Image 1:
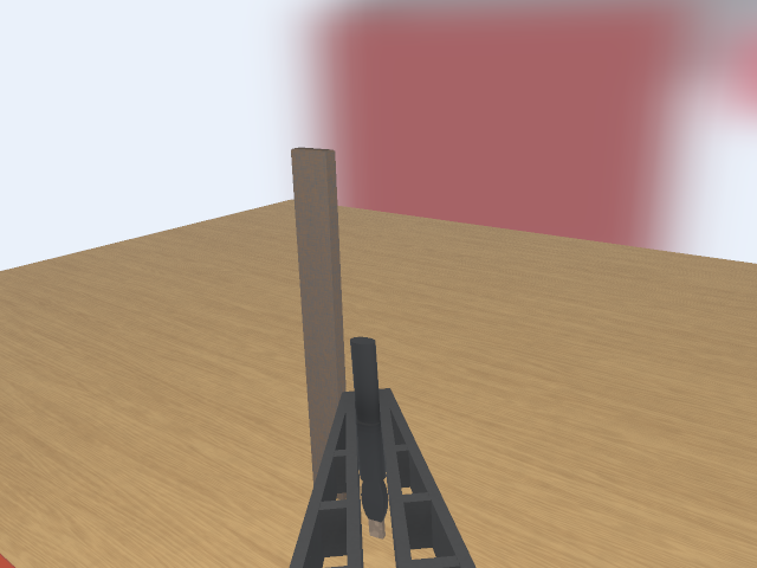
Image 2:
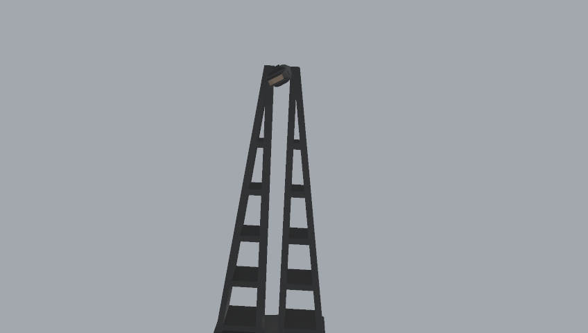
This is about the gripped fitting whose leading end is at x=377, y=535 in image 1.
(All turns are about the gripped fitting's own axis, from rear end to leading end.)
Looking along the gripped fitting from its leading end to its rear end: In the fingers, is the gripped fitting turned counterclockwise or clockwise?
Counterclockwise

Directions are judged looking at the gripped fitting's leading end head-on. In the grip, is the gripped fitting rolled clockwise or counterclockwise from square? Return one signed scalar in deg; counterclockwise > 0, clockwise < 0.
29
